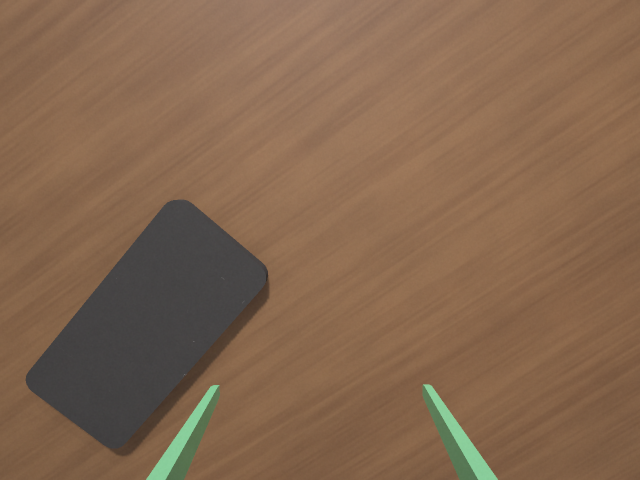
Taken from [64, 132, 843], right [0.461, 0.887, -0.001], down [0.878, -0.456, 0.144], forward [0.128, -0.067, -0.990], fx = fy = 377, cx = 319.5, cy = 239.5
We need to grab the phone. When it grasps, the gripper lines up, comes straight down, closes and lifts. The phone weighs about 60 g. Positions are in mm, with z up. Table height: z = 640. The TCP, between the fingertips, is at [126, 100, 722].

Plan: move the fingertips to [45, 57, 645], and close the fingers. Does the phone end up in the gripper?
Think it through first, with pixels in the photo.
Open fingertips: [111, 218] and [244, 217]
Their height above the table: 5 mm
Way in: clear.
The fingers overlap it by 3 mm from their tips.
They only catch its edge, so the first finger pushes it aside.
Answer: No

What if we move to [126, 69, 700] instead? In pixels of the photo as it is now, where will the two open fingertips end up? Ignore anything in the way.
[168, 393] and [339, 392]

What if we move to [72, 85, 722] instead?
[97, 272] and [310, 271]

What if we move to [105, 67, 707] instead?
[126, 360] and [309, 359]
